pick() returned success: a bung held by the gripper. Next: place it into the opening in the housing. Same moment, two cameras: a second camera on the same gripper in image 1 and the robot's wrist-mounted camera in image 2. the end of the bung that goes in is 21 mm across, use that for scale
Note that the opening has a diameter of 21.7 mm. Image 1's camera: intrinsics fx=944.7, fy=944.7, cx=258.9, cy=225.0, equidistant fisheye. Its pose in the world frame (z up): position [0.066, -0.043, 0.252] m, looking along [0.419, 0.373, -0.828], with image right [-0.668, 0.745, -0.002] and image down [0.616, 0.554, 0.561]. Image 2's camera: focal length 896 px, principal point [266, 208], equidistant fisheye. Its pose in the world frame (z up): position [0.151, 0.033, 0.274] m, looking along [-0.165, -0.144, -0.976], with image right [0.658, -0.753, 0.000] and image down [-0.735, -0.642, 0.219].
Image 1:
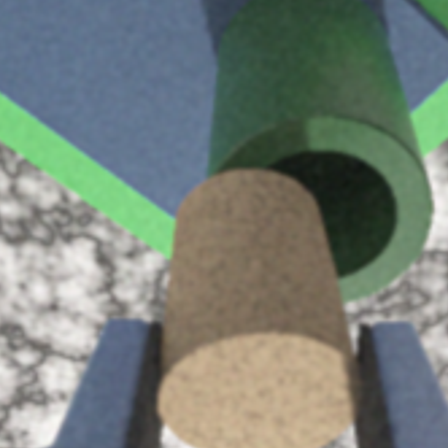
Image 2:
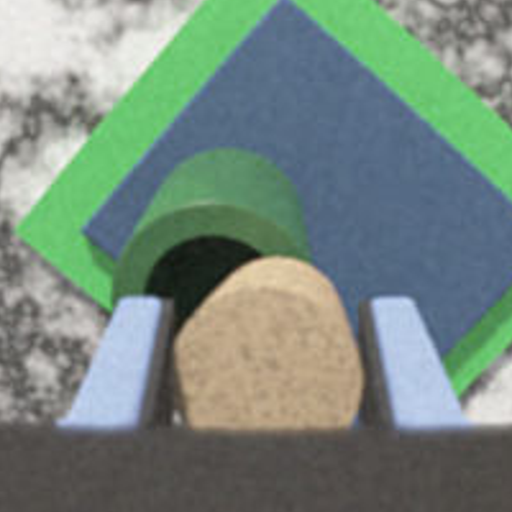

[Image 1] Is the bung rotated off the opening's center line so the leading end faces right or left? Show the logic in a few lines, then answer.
Leading end at [247, 227]
20 mm back along its center line: [256, 340]
If it were straight, that would be at [245, 326]
The difference has a component of 10.1 px right
At about 8.72 px/mm, that's 10.1 / 8.72 = 1.2 mm
Its back end leans asin(1.2 / 20) = 3° that way, so its leading end points left
So: Left
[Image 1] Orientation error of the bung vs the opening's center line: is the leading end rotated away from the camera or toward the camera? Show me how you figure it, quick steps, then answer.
Leading end at [247, 227]
20 mm back along its center line: [256, 340]
If it were straight, that would be at [245, 326]
The difference has a component of 15.1 px away from the camera
At about 6.61 px/mm, that's 15.1 / 6.61 = 2.3 mm
Its back end leans asin(2.3 / 20) = 7° that way, so its leading end points toward the camera
So: Toward
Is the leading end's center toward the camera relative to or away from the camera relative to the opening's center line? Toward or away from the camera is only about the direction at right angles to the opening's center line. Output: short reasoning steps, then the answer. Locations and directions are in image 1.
Image 1: leading end at [247, 227], opening at [319, 218]
Image 2: leading end at [278, 322], opening at [213, 303]
Let g be the gap along the axis, d the offset away from image 1's camera, and s the offset to the right in image 1
s ≈ -9.6 mm
In image 1 it looks 0.4 mm out along the axis: 0.56 g + 0.83 d + 0.06 s = 0.4
In image 2 it looks 1.0 mm out along the axis: 0.33 g - 0.92 d + 0.22 s = 1.0
Solving: g = 4.4 mm, d = -1.8 mm
So: Toward
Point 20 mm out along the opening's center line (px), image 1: [327, 312]
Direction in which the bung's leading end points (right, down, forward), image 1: [-0.06, -0.65, 0.76]
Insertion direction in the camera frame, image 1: [0.00, -0.56, 0.83]
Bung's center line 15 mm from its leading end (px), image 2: [272, 348]
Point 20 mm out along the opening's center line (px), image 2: [204, 353]
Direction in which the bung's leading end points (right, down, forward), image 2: [0.06, -0.11, 0.99]
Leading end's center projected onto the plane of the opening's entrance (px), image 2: [277, 312]
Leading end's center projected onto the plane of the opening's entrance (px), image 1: [247, 209]
